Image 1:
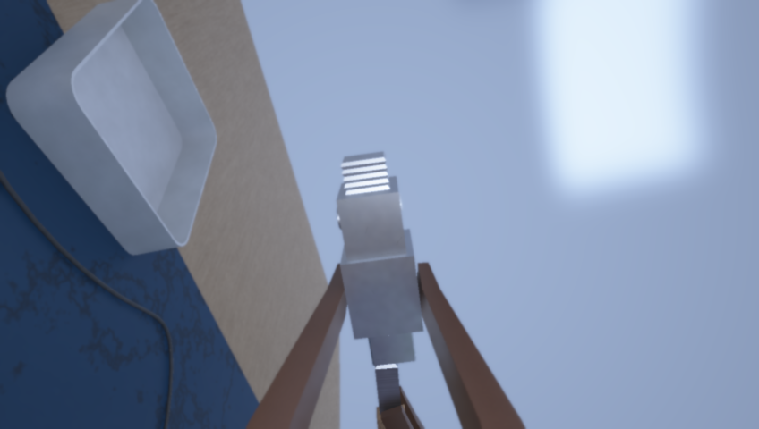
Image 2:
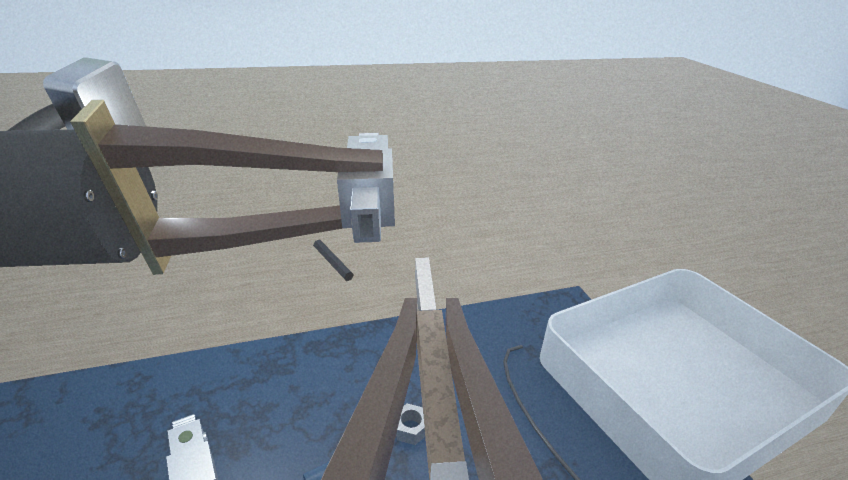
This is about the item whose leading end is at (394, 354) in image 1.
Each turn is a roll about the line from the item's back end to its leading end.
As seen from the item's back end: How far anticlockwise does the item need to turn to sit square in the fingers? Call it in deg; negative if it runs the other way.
0
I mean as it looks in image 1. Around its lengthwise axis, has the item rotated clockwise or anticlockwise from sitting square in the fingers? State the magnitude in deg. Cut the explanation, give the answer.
0 deg
